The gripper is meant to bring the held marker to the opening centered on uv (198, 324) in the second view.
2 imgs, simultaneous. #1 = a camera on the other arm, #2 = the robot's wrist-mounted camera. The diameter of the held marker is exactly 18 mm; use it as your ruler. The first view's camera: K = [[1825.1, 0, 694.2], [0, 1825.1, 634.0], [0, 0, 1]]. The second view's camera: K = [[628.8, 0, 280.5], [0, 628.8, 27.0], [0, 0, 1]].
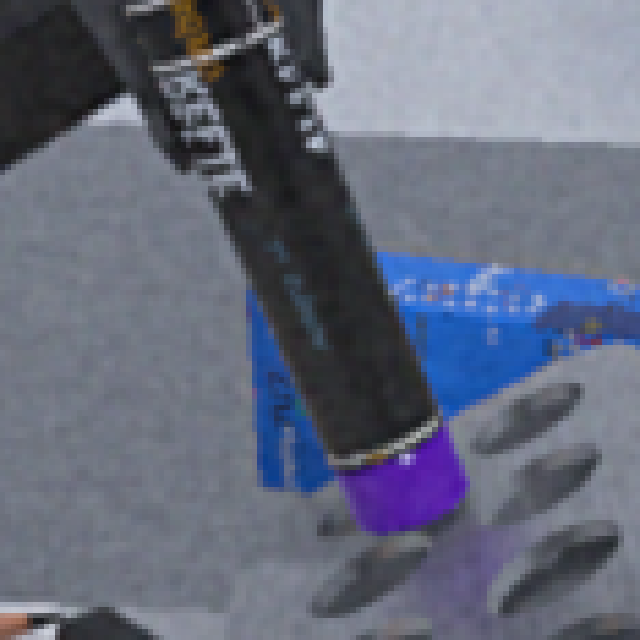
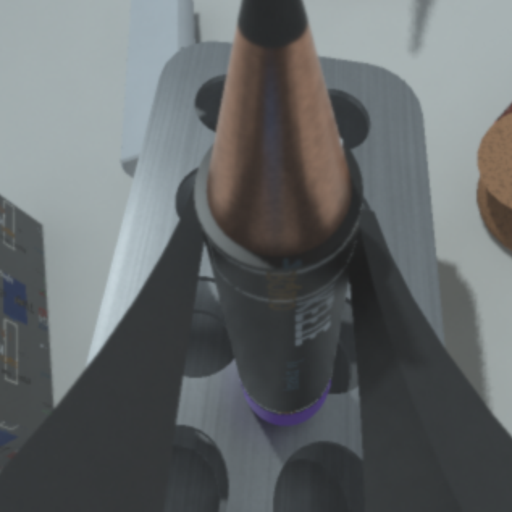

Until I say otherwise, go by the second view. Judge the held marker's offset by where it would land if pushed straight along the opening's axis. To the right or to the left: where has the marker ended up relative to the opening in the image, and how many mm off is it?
To the right, 20 mm

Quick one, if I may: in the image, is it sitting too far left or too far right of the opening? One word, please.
right

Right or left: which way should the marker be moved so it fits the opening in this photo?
left

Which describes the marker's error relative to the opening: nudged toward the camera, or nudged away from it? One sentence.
It's nudged toward the camera.

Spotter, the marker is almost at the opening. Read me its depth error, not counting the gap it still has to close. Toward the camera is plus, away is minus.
+3 mm

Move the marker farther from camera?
Yes

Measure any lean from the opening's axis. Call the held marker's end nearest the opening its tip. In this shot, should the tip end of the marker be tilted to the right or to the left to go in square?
It should be tilted to the left.

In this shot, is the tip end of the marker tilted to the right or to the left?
It's tilted to the right.
